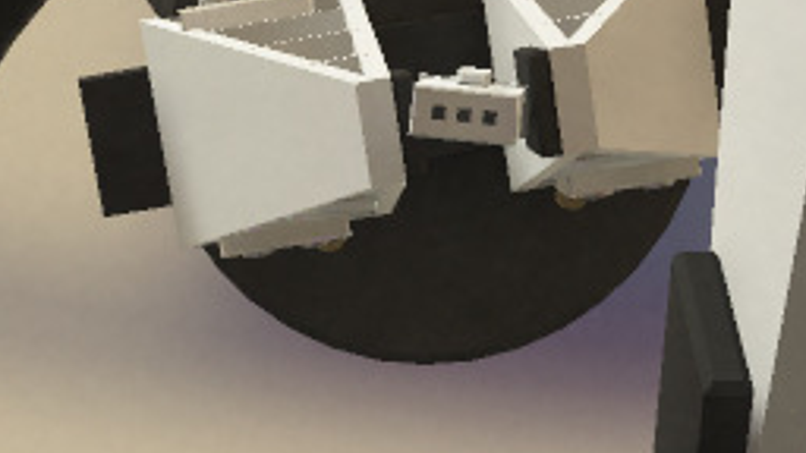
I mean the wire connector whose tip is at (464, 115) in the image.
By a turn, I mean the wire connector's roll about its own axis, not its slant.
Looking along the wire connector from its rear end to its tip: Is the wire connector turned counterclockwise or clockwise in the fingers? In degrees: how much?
15 deg counterclockwise
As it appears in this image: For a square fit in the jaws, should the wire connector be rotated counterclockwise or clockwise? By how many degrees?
15 deg counterclockwise
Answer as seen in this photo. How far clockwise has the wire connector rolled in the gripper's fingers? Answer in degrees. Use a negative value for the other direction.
15
